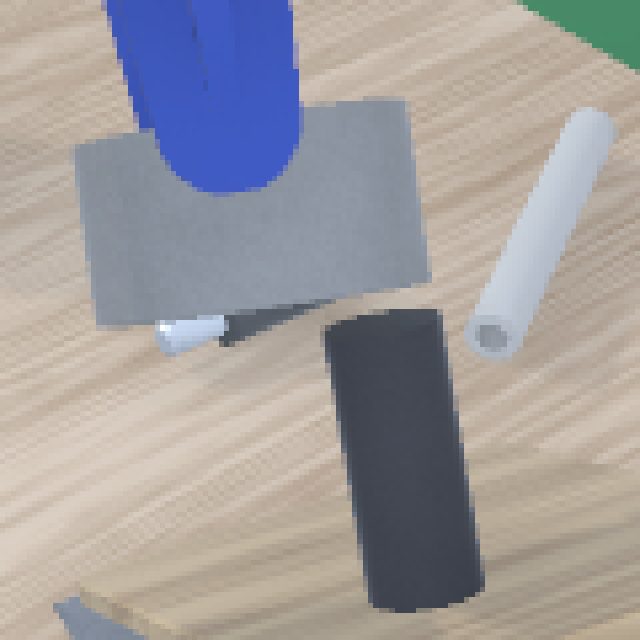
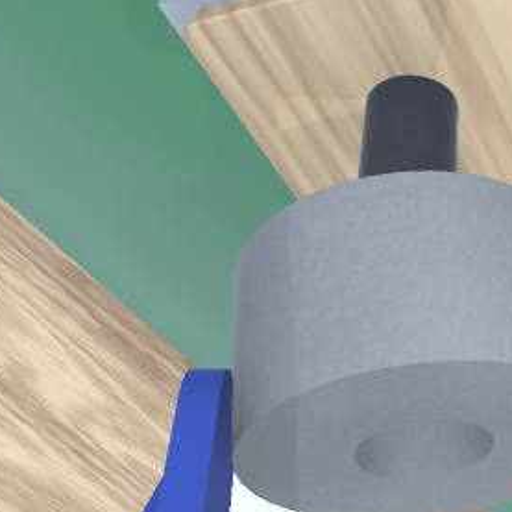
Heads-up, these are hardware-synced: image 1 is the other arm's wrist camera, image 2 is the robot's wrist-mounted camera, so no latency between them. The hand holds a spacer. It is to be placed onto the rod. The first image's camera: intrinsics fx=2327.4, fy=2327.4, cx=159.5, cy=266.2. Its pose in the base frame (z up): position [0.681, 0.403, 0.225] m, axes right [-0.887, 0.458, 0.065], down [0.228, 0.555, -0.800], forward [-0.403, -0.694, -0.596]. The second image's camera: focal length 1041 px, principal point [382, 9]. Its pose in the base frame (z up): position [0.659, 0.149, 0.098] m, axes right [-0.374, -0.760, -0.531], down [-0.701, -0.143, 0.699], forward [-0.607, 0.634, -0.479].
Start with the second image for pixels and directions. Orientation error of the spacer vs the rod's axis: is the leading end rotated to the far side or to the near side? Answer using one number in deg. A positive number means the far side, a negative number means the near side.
-2

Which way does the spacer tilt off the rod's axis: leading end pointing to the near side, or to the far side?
Near side

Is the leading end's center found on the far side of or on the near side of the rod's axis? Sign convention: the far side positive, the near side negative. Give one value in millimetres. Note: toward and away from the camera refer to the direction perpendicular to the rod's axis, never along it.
-13.3

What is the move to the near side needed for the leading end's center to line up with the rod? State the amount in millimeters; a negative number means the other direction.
-13.3

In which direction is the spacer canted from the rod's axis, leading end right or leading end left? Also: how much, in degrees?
9 deg left

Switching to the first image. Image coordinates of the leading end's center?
[263, 305]

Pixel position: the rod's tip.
[381, 323]

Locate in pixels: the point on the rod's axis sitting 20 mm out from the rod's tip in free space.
[353, 156]

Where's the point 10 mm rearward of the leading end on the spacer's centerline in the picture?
[251, 221]

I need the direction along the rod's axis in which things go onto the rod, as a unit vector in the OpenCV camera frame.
[0.18, 0.97, 0.16]

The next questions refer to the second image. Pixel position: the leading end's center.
[402, 269]

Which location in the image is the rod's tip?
[400, 296]

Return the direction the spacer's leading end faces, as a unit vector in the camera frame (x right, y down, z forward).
[-0.09, -0.71, 0.70]

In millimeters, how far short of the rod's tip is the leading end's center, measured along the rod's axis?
4.6 mm

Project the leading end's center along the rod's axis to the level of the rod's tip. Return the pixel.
[404, 237]

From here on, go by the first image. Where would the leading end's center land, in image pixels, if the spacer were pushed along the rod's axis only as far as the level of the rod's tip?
[270, 343]

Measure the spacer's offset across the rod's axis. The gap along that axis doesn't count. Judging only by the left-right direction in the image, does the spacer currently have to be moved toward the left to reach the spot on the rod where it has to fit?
No
